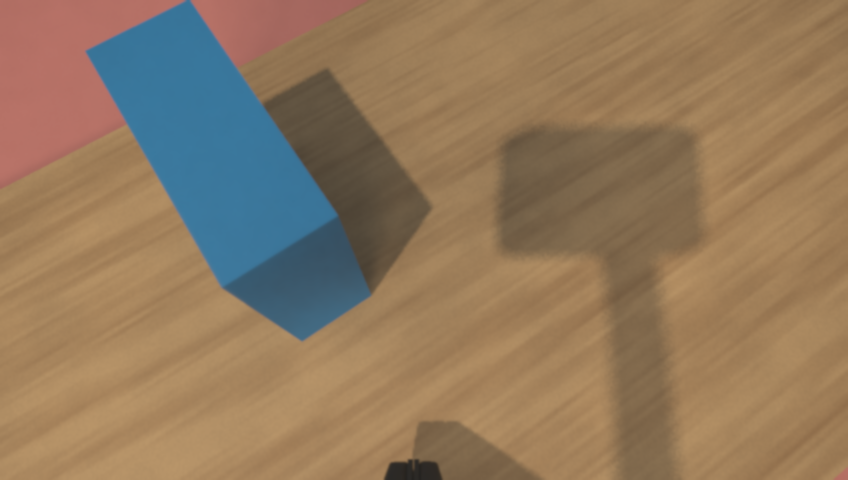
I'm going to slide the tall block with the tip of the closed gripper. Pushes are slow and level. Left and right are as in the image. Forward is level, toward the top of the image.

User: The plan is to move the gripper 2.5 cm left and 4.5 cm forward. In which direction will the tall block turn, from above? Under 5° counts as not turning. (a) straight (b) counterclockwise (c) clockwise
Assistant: a

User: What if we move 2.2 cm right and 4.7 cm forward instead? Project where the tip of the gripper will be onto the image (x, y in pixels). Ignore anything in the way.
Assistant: [495, 283]

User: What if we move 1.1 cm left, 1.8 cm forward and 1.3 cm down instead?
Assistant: [374, 399]

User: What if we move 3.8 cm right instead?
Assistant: [571, 472]
